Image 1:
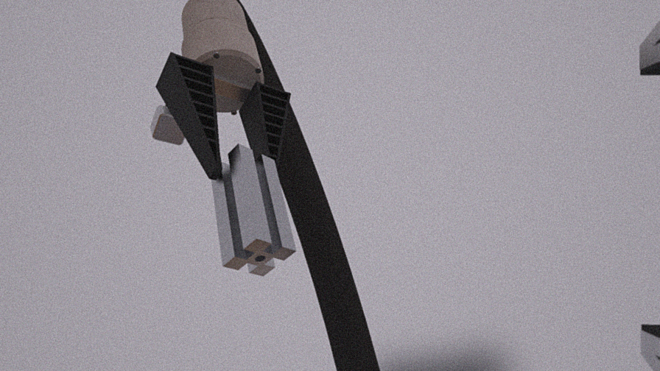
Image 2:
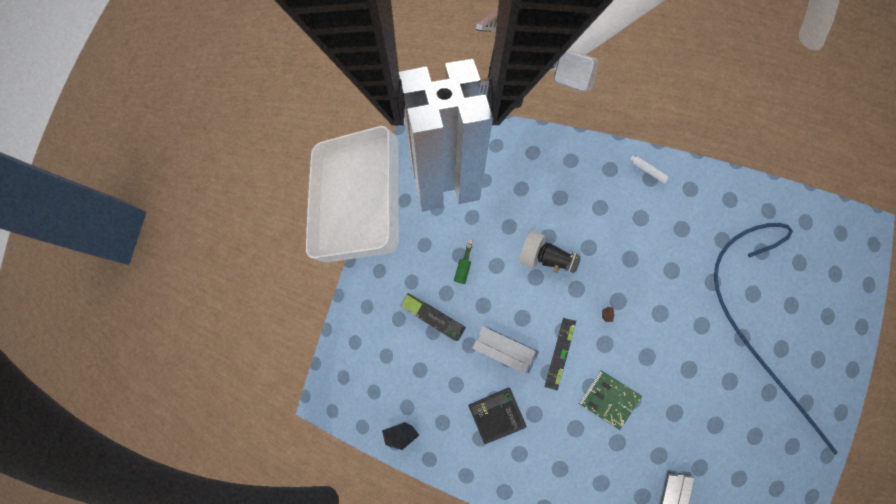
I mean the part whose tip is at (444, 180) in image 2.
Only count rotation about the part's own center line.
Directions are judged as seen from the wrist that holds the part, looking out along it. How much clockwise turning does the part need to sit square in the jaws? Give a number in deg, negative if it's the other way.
12.9

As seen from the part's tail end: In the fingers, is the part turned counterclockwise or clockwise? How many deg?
Counterclockwise, 12.9°

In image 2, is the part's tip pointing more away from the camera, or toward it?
Away
